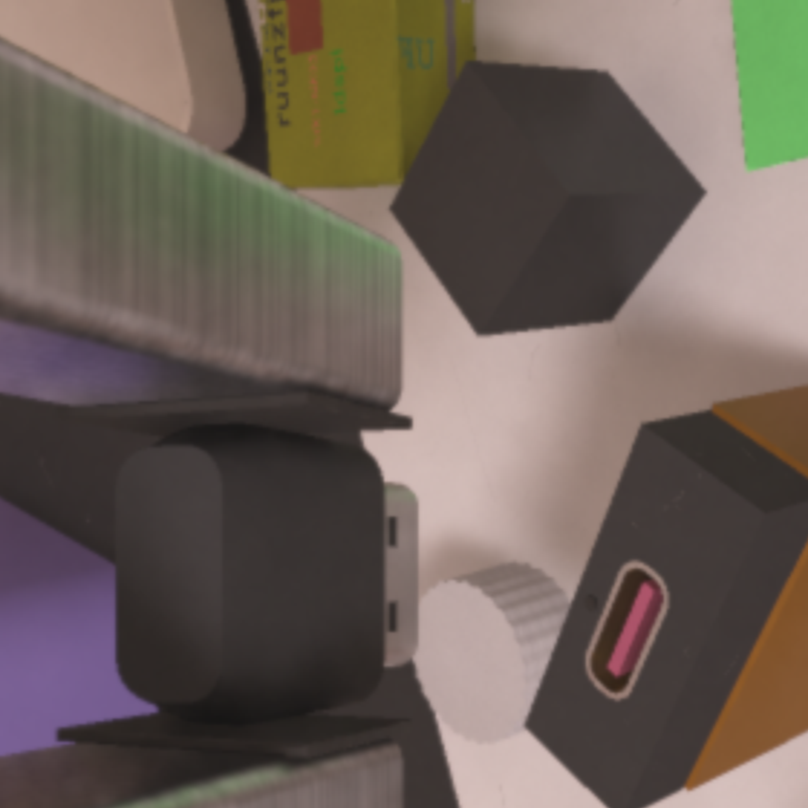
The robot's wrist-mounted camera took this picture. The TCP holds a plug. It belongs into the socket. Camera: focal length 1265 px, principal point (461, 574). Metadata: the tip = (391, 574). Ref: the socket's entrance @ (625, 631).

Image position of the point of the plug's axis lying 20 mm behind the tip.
(274, 574)

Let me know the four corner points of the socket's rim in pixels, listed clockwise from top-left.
(630, 559), (669, 590), (620, 701), (585, 669)

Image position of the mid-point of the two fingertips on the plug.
(295, 574)

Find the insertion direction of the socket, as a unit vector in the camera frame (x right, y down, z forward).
[0.74, -0.21, 0.64]

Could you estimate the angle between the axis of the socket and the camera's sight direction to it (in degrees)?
44

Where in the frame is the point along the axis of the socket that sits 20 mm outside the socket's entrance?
(507, 674)

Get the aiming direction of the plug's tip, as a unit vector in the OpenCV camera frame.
[0.41, 0.00, 0.91]

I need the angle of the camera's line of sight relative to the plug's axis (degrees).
27

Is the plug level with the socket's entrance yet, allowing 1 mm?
no

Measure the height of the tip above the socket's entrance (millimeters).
40.7

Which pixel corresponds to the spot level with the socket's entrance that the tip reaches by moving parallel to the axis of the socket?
(668, 500)

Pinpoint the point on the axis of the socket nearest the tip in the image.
(359, 727)

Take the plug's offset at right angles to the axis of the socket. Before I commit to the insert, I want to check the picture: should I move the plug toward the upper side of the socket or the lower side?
Move it toward the lower side in the picture.

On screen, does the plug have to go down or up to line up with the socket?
Down

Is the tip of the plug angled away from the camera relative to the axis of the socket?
yes

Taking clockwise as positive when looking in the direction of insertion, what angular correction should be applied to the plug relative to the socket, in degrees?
33°

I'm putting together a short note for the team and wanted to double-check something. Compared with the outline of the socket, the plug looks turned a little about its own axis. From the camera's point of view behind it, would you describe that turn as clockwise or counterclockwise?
Counterclockwise

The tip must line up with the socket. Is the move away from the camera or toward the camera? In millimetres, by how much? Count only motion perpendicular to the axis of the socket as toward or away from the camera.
12.6 mm away
